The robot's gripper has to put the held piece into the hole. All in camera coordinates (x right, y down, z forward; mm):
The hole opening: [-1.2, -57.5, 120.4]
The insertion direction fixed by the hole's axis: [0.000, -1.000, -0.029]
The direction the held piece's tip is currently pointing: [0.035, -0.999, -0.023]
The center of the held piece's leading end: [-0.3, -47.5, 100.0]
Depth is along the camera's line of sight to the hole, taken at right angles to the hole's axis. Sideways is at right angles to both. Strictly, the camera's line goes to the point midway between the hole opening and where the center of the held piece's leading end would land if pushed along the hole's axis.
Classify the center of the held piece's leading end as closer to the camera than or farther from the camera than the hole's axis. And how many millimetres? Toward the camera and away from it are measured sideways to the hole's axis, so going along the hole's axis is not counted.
Closer, 20.7 mm
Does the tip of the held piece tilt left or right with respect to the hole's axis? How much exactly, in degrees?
Right, 2°
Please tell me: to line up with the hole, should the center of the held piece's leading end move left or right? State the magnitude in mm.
Left, 0.7 mm
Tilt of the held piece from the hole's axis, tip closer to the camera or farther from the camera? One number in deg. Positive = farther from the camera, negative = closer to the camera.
0
